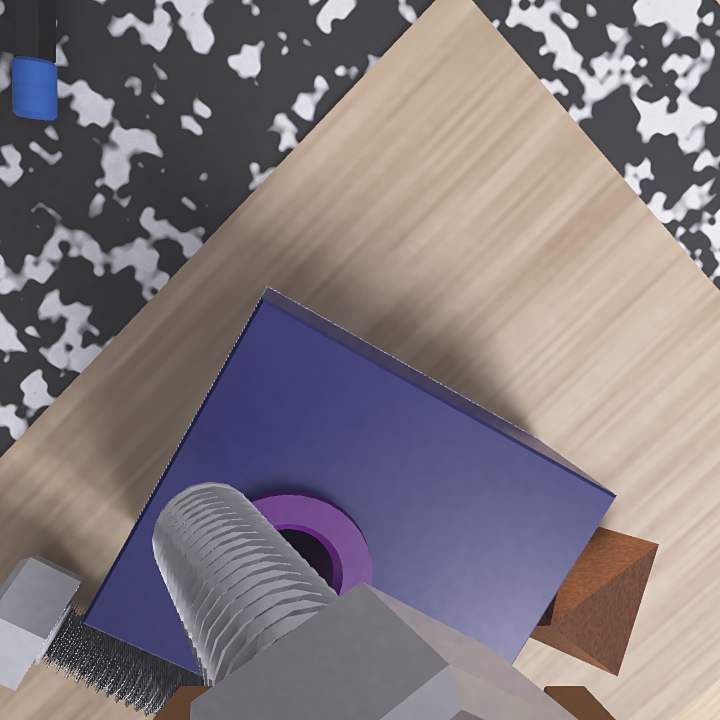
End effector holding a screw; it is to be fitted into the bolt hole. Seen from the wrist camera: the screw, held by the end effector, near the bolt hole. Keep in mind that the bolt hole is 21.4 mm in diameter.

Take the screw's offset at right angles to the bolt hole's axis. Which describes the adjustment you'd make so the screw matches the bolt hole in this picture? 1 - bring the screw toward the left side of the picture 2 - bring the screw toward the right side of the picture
2

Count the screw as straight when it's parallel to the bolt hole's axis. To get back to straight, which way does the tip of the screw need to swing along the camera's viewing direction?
Toward the camera

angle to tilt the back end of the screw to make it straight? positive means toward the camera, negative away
-5°

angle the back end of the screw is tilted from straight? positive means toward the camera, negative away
+5°

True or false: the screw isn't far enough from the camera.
True

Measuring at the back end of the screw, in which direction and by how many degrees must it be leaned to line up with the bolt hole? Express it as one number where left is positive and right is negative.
+17°

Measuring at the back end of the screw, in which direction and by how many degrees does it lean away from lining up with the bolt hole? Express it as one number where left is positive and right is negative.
-17°
